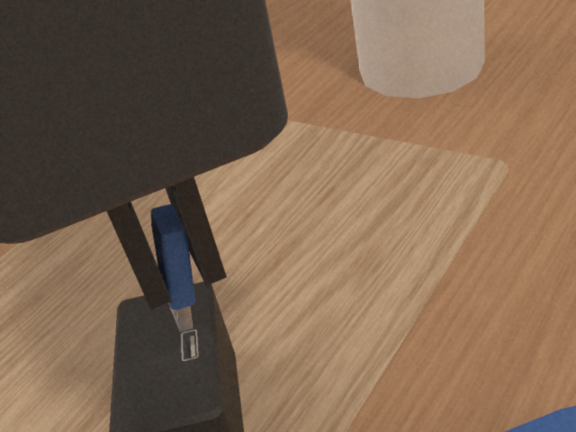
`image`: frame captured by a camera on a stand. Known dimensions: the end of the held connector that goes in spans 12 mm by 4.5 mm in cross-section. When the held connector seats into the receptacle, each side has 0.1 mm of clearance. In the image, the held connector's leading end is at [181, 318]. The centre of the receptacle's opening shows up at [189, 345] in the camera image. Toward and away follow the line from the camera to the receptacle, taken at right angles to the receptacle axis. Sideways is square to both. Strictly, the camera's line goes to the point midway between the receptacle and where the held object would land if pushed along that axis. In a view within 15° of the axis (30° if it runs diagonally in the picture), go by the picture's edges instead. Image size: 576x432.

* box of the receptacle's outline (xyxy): [182, 330, 197, 360]
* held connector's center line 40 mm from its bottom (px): [168, 226]
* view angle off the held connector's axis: 44 degrees
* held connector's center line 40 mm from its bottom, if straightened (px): [146, 228]
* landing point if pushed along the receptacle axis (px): [189, 339]
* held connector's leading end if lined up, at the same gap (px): [181, 323]
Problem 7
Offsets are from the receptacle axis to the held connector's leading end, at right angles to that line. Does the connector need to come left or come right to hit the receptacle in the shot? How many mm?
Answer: Left, 0.8 mm
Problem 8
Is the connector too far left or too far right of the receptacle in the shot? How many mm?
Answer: Right, 0.8 mm
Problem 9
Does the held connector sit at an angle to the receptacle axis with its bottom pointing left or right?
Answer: left
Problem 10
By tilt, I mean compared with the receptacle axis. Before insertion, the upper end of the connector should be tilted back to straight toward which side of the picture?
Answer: Left
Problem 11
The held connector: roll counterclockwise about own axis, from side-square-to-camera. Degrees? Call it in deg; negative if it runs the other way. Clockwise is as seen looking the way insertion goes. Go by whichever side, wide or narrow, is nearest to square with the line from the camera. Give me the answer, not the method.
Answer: +10
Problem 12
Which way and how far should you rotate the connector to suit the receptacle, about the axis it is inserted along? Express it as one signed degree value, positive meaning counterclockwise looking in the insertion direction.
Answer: -15°
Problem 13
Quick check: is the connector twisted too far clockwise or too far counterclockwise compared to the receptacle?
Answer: counterclockwise
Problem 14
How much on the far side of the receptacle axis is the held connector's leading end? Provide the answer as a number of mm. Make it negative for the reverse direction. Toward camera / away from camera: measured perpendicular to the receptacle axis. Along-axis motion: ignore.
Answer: +2.3
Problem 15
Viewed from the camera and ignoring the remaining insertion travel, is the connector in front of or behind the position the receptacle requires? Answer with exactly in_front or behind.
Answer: behind
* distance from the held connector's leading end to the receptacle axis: 2.4 mm
